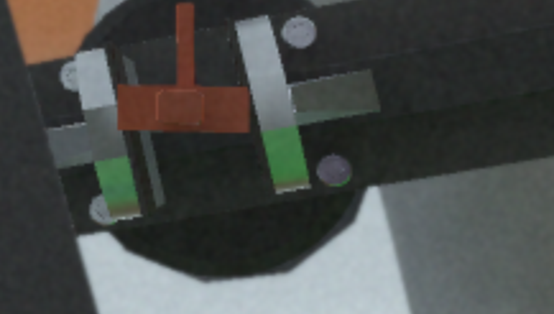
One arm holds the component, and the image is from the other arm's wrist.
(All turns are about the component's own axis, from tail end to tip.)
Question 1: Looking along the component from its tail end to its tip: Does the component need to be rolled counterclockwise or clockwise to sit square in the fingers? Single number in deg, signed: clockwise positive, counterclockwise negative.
+12
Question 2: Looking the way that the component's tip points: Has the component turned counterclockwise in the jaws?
Yes
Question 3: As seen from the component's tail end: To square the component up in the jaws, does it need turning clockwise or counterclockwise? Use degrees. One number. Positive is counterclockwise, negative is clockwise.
-12
